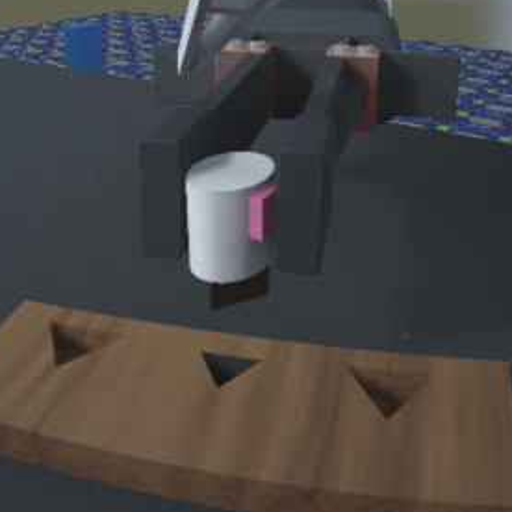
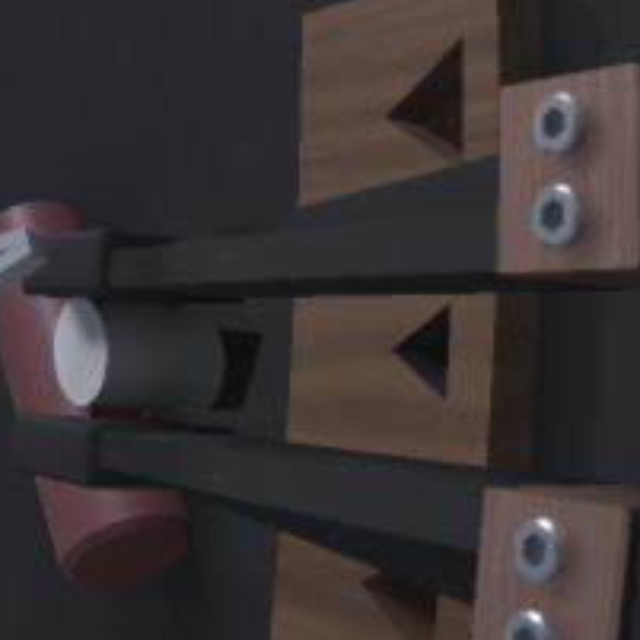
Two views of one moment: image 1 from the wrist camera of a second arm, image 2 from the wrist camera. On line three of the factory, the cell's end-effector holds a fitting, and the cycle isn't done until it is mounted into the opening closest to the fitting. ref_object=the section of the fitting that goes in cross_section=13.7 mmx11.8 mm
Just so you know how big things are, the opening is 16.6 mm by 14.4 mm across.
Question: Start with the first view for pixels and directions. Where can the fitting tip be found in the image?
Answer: (232, 294)
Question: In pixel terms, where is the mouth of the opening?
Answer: (226, 366)
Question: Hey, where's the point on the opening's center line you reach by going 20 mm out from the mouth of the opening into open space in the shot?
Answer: (228, 299)
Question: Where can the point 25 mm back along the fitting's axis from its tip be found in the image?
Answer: (231, 190)
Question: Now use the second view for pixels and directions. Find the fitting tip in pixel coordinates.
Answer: (242, 362)
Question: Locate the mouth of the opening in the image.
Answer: (429, 351)
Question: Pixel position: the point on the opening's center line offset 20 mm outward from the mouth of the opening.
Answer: (339, 344)
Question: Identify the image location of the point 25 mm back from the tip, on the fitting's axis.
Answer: (104, 352)
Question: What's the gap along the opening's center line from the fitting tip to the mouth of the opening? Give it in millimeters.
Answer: 29.3 mm
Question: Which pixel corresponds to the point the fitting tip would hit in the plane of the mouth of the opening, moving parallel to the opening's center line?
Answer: (376, 370)
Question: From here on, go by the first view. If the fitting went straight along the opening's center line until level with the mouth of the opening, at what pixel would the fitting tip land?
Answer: (228, 399)
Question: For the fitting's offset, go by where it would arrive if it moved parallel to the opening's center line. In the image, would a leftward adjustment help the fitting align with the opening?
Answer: Yes
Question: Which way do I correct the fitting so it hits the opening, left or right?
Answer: left
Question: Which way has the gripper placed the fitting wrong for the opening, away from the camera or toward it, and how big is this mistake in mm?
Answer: Toward the camera, 13.7 mm.
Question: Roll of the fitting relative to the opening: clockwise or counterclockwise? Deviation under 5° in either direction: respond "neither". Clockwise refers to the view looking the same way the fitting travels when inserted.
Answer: Clockwise
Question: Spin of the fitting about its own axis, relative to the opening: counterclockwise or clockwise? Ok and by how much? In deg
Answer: Clockwise, 21.3°
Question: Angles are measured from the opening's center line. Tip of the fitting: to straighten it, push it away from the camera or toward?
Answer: Toward
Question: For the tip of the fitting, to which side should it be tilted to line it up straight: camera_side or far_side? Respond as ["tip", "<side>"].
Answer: ["tip", "camera_side"]
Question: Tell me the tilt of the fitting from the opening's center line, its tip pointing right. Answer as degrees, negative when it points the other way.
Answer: +1.7
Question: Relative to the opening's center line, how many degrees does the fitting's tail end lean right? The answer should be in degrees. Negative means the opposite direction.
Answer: -1.7
